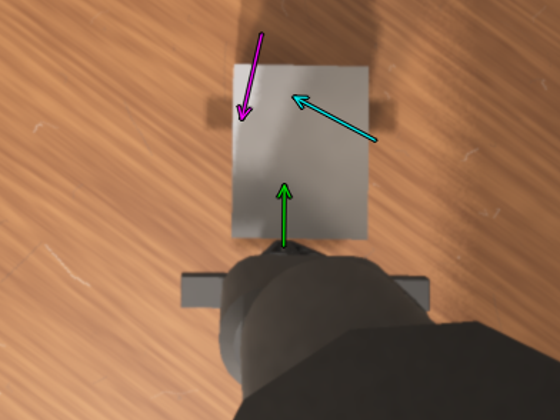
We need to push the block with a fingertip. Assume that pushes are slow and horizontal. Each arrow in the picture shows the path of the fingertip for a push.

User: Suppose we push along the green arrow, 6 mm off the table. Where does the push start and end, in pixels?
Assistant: From (283, 246) to (284, 185)

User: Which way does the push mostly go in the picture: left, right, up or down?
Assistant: up

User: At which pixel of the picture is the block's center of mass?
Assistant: (291, 148)

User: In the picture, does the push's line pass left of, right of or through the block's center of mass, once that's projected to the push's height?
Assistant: Through it

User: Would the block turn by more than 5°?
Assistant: No.
